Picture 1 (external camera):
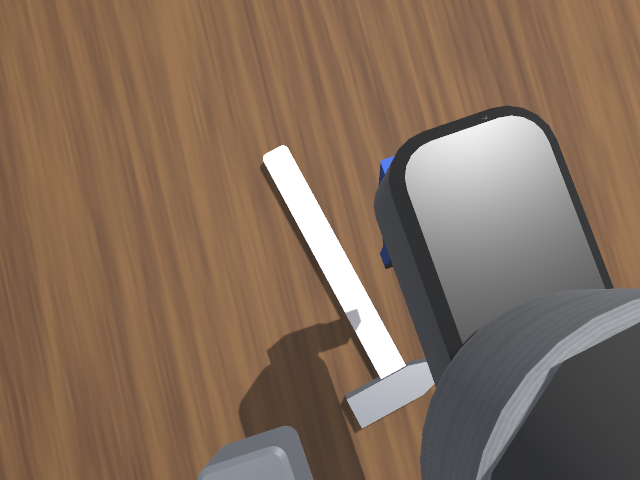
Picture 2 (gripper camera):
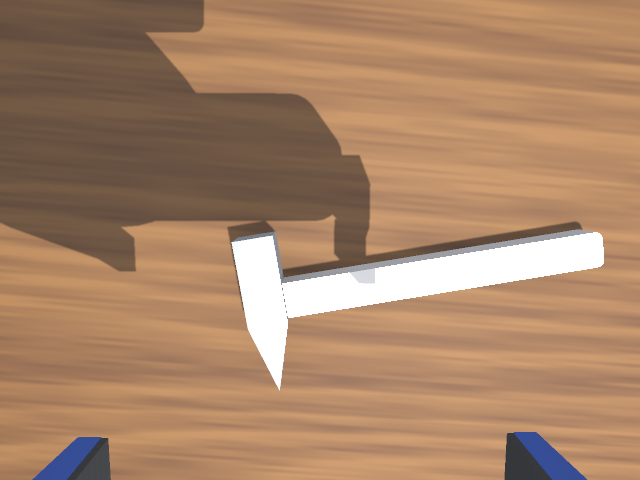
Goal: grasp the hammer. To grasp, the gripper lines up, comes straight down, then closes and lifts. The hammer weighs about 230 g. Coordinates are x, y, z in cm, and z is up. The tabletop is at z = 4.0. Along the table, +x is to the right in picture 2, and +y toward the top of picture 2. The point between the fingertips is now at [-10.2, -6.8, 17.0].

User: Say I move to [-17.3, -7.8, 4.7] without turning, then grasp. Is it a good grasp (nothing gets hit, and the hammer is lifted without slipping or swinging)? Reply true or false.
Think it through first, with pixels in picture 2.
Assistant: Open fingertips: [77, 339] and [271, 338]
Their height above the table: 0.7 cm
Way in: a finger hits the hammer at [270, 332].
Answer: false

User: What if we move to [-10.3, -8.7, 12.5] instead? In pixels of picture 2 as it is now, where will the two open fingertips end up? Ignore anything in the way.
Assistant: [166, 436] and [446, 433]

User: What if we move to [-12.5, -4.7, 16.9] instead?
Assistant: [17, 387] and [420, 384]

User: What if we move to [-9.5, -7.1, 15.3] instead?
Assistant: [161, 439] and [502, 435]

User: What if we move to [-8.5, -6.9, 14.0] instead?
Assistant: [205, 411] and [517, 408]
